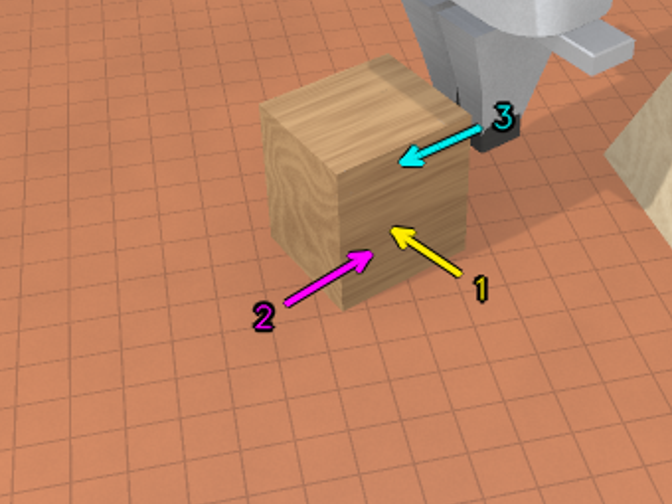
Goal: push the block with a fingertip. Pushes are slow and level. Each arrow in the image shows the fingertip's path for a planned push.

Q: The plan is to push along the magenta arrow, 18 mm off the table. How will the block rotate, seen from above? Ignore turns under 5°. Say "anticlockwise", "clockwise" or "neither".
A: anticlockwise
